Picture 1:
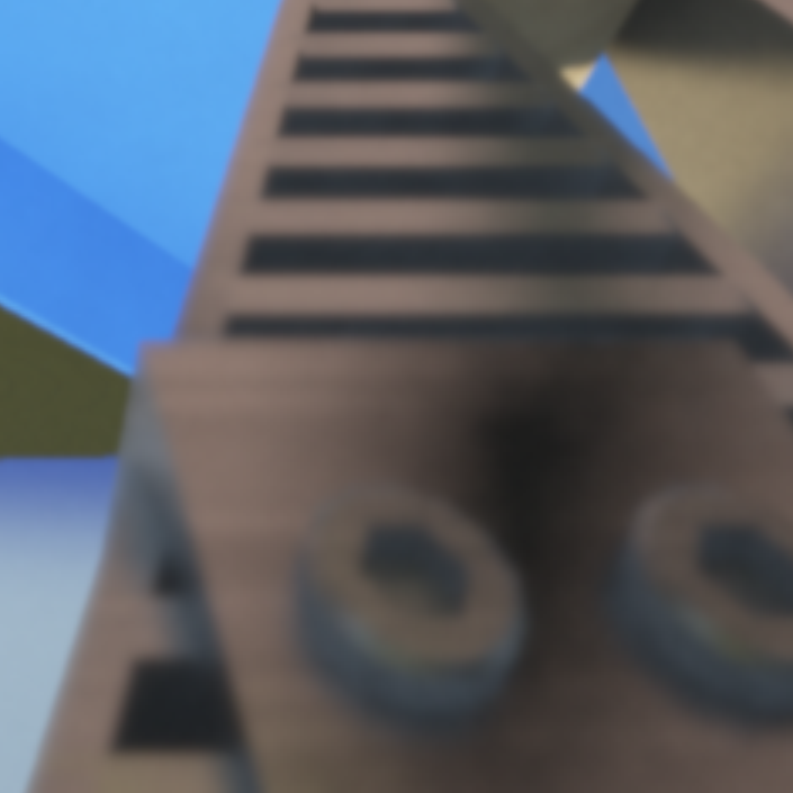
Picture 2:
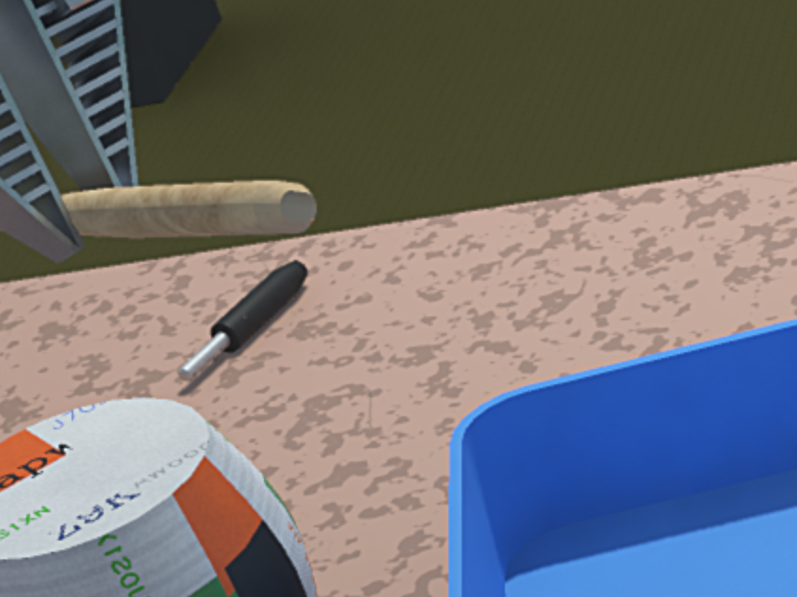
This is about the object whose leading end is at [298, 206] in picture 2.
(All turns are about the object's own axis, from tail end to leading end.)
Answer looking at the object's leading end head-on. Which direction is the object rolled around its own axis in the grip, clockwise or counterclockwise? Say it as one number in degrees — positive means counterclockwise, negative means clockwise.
-29.8
